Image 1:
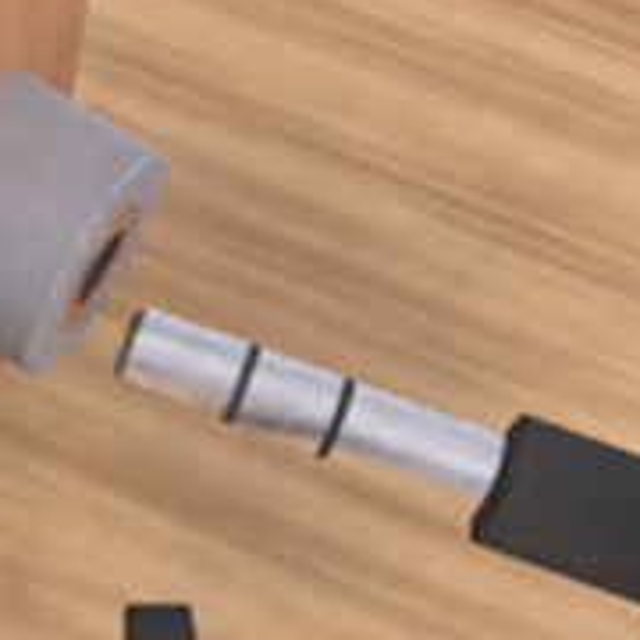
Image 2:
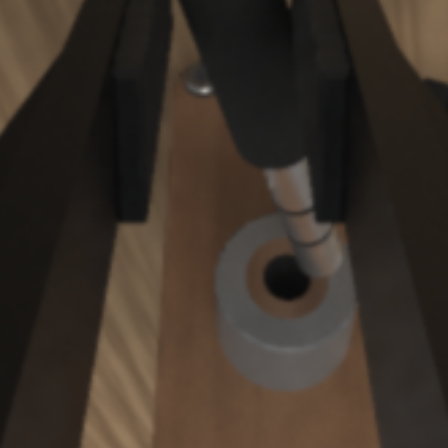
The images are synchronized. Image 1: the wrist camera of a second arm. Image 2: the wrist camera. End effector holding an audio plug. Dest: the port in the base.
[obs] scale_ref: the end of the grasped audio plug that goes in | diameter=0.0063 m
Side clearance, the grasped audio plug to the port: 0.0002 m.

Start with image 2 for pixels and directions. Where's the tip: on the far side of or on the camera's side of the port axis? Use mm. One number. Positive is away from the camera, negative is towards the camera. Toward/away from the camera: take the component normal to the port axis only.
1
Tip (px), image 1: [123, 341]
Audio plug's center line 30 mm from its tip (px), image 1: [497, 478]
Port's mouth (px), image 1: [99, 267]
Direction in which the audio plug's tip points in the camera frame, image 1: [-0.93, -0.35, 0.07]
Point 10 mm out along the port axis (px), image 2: [289, 240]
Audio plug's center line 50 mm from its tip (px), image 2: [239, 18]
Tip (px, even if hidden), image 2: [320, 258]
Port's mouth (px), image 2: [287, 277]
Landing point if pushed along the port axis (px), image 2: [318, 275]
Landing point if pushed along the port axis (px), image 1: [69, 309]
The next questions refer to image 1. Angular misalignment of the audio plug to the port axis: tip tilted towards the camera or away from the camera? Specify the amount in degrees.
Towards, 7 deg
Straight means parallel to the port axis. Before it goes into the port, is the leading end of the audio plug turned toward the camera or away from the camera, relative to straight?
toward
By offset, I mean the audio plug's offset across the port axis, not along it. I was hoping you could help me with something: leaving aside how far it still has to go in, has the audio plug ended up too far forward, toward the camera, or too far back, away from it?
forward
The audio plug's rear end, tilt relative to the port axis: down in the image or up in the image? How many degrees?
Up, 11 deg
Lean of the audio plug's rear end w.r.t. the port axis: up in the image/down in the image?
Up
